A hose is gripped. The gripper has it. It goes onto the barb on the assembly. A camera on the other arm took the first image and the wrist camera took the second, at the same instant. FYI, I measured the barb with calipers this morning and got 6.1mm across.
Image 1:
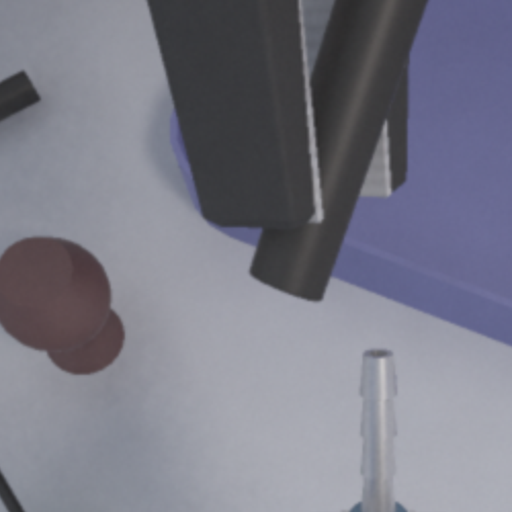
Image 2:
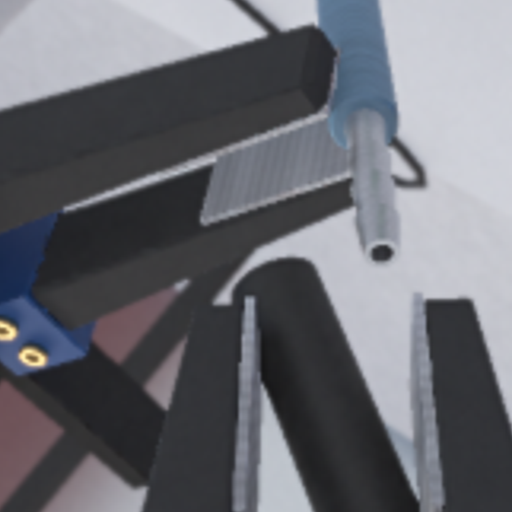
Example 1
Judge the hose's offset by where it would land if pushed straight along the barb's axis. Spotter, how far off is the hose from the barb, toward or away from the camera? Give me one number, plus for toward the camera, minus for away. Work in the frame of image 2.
+7.8 mm

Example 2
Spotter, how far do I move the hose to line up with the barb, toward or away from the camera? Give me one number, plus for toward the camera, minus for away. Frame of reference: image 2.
-7.8 mm

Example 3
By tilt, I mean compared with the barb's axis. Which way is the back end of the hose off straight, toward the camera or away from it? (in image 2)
Away from the camera, by 16°.

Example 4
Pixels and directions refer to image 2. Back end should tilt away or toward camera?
toward

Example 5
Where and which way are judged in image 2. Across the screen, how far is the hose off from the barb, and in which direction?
13.6 mm to the left

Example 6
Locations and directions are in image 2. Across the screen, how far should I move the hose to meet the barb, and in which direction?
13.6 mm to the right

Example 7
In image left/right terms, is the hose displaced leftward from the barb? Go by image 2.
Yes

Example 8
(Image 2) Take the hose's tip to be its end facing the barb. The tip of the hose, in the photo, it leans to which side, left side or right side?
left
